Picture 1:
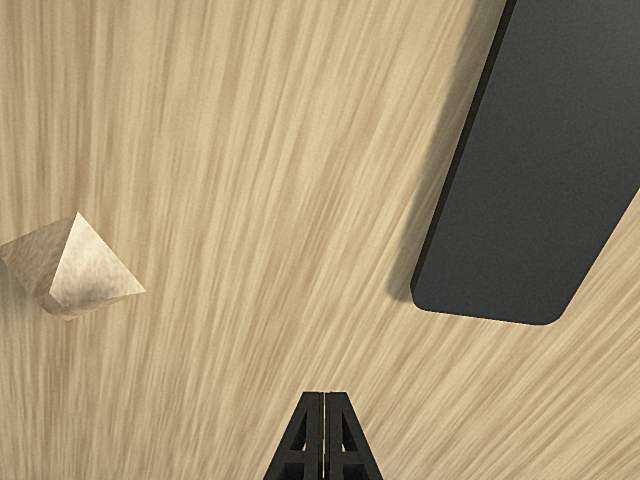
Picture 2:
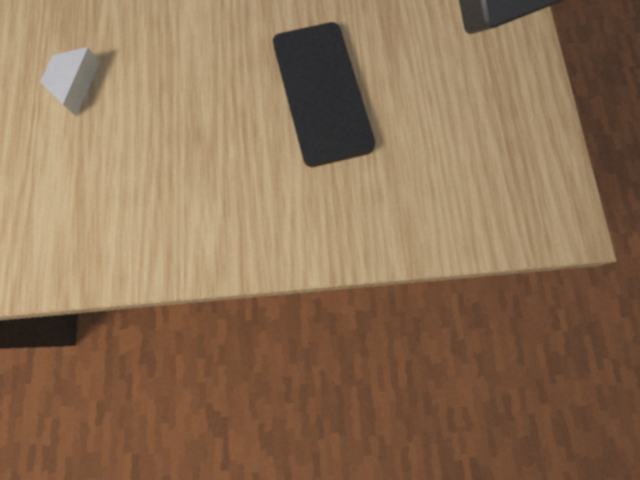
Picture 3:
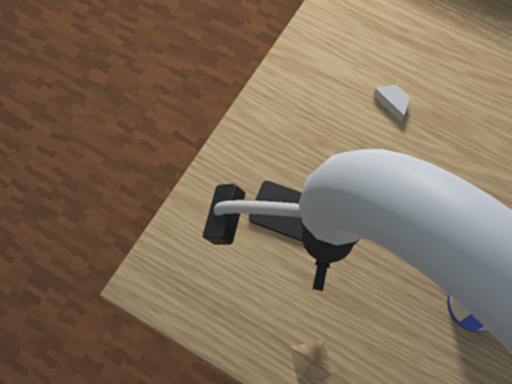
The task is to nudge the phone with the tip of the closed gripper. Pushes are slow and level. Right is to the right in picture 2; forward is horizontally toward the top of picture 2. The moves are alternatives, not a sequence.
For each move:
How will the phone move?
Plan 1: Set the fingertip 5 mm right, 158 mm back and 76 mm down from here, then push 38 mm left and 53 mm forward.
It slides along with almost no turn.
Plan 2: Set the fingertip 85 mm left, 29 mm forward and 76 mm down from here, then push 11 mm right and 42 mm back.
It slides along with almost no turn.
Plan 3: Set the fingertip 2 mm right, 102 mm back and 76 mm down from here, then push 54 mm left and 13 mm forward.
It slides, and turns clockwise by about 20° (seen from above).
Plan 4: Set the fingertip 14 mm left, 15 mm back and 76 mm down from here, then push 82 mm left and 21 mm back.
It slides, and turns counterclockwise by about 40° (seen from above).
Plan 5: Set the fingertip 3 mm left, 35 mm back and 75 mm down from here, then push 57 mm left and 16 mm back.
It slides, and turns counterclockwise by about 20° (seen from above).
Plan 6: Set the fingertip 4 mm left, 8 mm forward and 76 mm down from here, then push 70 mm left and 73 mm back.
It slides, and turns counterclockwise by about 20° (seen from above).
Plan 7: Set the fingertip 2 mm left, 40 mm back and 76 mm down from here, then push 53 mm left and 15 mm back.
It slides, and turns counterclockwise by about 15° (seen from above).
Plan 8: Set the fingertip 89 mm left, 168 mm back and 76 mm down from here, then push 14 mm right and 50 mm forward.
It slides, and turns counterclockwise by about 10° (seen from above).
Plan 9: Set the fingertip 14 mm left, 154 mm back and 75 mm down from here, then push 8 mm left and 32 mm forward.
It slides along with almost no turn.
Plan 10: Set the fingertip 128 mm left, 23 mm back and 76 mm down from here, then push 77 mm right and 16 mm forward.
It slides, and turns clockwise by about 35° (seen from above).
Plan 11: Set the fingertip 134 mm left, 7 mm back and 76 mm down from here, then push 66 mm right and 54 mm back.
It slides, and turns clockwise by about 15° (seen from above).
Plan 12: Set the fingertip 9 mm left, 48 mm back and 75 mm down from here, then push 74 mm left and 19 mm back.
It slides, and turns counterclockwise by about 20° (seen from above).
